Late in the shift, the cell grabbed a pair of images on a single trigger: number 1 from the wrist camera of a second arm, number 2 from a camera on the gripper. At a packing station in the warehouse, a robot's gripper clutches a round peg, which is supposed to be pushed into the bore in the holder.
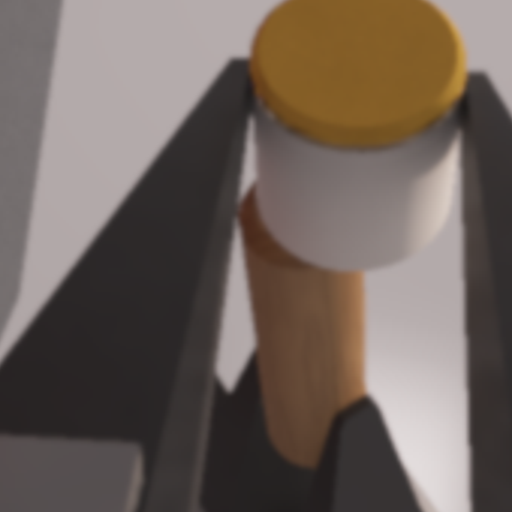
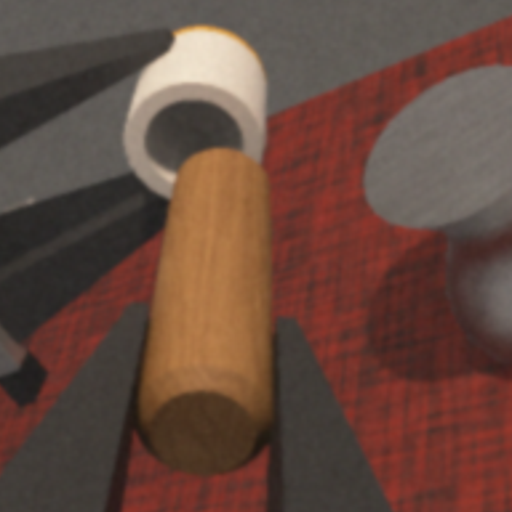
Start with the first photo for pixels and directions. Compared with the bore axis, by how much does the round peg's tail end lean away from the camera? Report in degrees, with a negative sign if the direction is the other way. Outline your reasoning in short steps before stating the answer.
Tip at (300, 204)
50 mm back along its center line: (315, 390)
If it were straight, that would be at (302, 401)
The difference has a component of 10.6 px away from the camera
At about 6.26 px/mm, that's 10.6 / 6.26 = 1.7 mm
Its tail end leans asin(1.7 / 50) = 2° that way, so its tip points toward the camera
Answer: +2
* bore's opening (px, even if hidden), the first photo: (353, 188)
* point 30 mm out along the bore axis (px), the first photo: (349, 322)
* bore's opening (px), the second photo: (194, 144)
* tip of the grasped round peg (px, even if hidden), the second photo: (222, 187)
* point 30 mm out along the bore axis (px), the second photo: (179, 241)
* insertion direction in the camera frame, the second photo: [0.04, -0.47, 0.88]
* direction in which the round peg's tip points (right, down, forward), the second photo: [0.03, -0.43, 0.90]
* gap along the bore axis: 5.9 mm
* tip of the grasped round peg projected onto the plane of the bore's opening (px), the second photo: (223, 170)
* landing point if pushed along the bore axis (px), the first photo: (299, 174)
